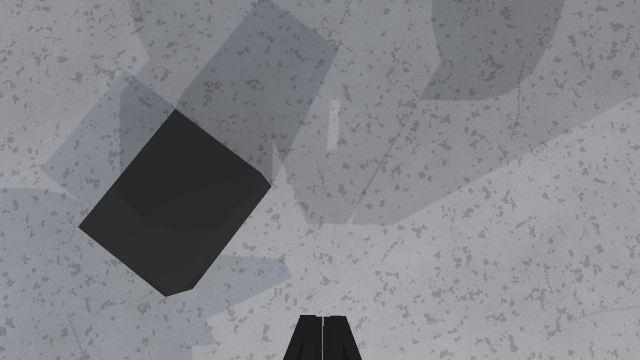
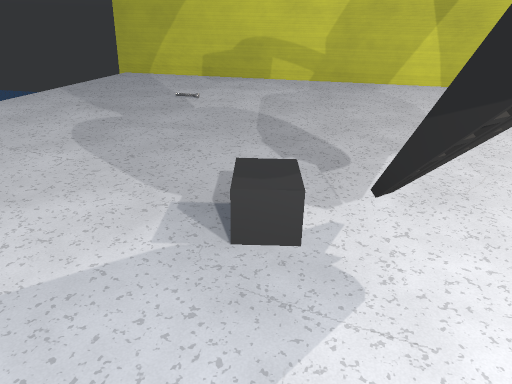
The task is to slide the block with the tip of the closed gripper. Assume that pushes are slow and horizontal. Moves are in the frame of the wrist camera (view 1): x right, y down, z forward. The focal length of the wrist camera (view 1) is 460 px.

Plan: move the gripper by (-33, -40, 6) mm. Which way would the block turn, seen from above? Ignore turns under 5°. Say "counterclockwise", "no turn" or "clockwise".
counterclockwise

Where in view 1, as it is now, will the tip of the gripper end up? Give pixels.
(209, 179)

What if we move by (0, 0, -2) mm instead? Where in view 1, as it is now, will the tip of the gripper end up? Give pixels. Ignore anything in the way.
(323, 323)

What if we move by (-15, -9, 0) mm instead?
(267, 287)

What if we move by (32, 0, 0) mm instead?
(437, 321)
